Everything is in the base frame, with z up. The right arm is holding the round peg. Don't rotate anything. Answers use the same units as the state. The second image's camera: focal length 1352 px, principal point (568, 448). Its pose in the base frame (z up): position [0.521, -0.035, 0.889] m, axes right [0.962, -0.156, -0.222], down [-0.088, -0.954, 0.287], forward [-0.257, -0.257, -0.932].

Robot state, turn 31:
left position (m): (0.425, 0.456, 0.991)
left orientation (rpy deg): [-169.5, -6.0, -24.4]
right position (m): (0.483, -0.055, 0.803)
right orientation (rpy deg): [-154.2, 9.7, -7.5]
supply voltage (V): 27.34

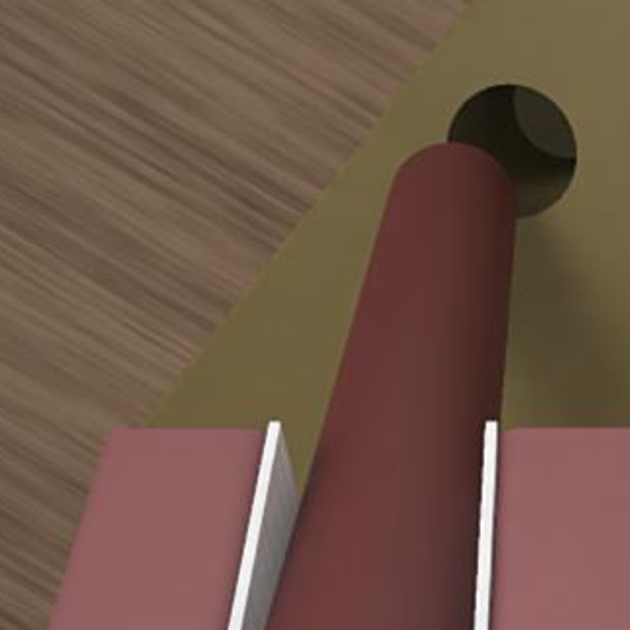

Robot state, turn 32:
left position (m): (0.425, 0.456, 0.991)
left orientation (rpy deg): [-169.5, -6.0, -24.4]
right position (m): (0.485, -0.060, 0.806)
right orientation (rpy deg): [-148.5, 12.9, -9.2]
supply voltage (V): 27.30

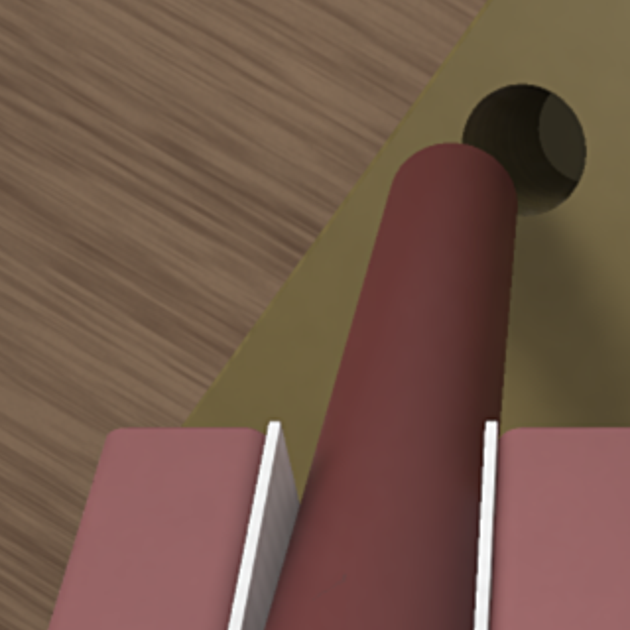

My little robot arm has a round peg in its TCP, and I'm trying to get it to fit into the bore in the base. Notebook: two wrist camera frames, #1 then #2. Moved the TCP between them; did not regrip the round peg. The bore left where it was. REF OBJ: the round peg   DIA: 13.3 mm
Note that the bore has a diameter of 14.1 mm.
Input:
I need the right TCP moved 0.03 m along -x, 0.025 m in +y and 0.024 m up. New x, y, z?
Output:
(0.455, -0.035, 0.830)
